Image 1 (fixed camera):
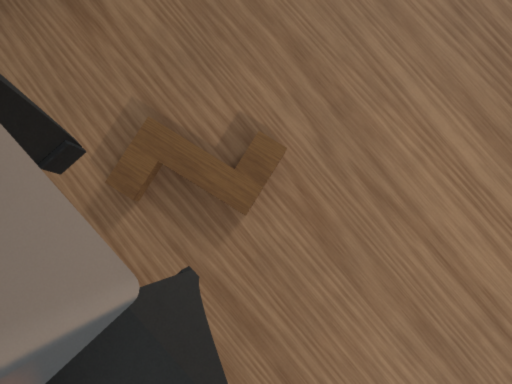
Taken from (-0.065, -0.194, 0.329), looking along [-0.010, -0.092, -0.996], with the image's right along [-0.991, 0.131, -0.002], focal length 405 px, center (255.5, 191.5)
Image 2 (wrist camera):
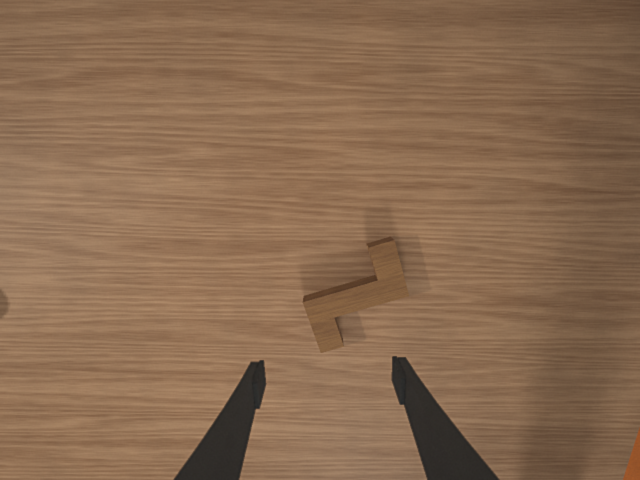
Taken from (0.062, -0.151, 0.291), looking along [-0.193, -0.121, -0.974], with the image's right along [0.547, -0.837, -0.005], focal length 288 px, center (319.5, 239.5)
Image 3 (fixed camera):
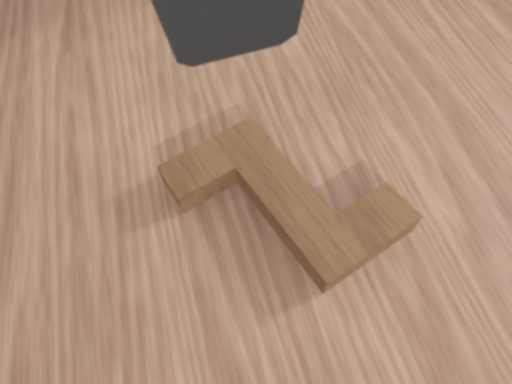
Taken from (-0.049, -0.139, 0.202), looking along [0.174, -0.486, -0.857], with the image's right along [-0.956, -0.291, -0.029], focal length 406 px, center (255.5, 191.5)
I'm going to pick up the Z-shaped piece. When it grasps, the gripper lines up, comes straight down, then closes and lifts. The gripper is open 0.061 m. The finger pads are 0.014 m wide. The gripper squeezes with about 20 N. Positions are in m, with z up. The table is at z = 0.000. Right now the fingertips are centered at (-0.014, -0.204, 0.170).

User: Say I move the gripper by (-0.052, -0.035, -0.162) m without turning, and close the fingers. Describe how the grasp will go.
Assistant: It's held firmly, and lifts cleanly.

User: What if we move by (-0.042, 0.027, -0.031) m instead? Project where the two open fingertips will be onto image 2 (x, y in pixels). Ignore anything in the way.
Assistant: (202, 367) and (302, 364)

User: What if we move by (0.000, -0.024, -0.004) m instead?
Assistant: (307, 389) and (428, 386)

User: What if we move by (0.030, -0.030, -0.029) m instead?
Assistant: (347, 325) and (453, 321)

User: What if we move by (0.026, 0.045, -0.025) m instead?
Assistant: (226, 265) and (341, 261)

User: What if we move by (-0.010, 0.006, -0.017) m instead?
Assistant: (252, 358) and (364, 355)

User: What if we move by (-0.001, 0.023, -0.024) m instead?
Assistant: (236, 324) and (346, 321)

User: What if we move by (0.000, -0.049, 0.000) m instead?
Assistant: (348, 418) and (470, 414)
